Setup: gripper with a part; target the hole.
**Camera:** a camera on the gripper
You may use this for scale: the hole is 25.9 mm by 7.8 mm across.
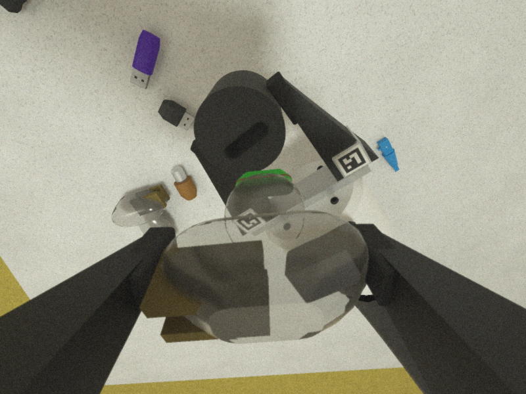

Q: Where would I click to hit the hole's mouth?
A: [246, 142]

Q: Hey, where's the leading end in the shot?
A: [263, 174]

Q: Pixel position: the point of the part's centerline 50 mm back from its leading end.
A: [265, 262]

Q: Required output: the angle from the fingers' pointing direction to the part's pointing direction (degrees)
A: 15 degrees

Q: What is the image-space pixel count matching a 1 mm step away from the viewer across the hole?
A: 1.9

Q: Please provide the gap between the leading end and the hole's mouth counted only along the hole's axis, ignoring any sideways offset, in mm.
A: 14.8 mm

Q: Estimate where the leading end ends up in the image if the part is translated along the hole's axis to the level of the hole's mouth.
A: [263, 159]

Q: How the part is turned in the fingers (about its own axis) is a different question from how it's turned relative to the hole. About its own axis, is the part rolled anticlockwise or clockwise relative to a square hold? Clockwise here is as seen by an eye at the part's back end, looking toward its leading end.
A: anticlockwise

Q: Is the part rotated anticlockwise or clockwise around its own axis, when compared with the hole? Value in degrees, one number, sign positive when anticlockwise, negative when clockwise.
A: -32

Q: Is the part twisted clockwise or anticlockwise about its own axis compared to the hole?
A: clockwise

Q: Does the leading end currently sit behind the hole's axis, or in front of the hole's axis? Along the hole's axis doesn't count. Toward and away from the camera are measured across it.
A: behind

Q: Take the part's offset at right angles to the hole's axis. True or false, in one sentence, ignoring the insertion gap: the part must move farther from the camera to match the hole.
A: False, it must not move farther from the camera.

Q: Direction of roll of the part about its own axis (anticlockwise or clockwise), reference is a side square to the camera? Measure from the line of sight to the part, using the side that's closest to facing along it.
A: anticlockwise
